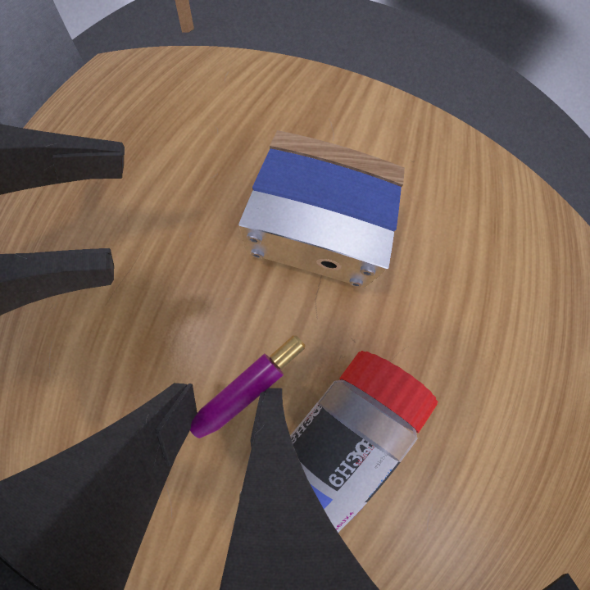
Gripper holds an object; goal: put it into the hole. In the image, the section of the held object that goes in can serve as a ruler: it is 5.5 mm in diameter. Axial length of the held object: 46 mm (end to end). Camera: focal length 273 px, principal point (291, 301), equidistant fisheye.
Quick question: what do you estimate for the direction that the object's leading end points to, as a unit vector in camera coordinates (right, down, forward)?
[0.74, -0.66, 0.09]

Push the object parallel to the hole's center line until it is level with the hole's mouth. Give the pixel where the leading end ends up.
(324, 252)

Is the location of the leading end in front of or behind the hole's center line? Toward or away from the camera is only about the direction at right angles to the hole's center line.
in front

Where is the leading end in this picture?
(300, 340)

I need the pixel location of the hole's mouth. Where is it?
(328, 264)

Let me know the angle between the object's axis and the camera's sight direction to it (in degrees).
88.7

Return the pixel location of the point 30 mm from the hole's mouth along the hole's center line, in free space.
(307, 345)

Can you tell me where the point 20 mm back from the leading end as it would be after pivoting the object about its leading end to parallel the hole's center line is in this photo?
(282, 403)

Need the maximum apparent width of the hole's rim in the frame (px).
16

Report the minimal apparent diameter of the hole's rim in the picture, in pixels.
6

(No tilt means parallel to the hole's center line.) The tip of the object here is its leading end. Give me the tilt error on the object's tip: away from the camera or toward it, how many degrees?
Toward the camera, 3.0°

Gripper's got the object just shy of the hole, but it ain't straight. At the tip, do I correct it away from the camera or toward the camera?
Away

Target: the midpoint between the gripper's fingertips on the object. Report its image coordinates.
(227, 402)

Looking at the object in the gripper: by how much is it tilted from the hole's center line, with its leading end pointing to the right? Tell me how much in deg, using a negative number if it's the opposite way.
+32.3

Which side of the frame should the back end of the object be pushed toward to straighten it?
Right
